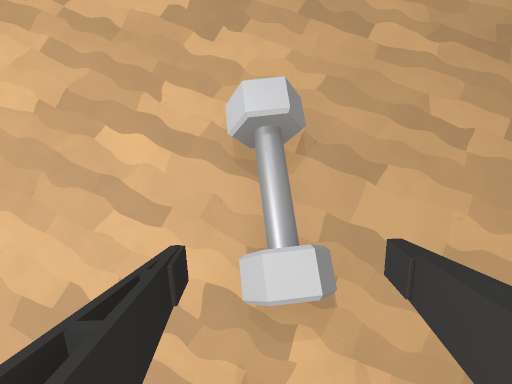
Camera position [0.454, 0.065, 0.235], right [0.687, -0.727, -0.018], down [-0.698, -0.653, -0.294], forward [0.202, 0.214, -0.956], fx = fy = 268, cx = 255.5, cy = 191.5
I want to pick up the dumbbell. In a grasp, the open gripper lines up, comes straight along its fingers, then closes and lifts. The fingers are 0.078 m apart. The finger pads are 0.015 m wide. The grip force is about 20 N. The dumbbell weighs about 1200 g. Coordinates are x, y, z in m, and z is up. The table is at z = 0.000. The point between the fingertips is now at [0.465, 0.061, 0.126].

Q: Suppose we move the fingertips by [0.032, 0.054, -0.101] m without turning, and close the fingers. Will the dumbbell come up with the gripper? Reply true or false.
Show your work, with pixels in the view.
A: Open fingertips: [203, 192] and [298, 189]
Their height above the table: 0.025 m
Way in: clear.
The fingers overlap it by 0.023 m from their tips.
Width at the pads: 0.024 m
Once gripped, the pads press on it head-on.
Weight: about 1200 g
Center of mass: [275, 187]
The pads can hold that.
Answer: true

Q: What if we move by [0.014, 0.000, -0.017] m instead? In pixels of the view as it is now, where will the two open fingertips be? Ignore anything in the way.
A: [219, 241] and [386, 236]

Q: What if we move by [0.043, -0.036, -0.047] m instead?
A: [307, 254] and [446, 250]

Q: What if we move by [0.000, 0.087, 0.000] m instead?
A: [62, 131] and [229, 125]

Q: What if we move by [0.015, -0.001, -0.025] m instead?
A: [224, 243] and [382, 238]
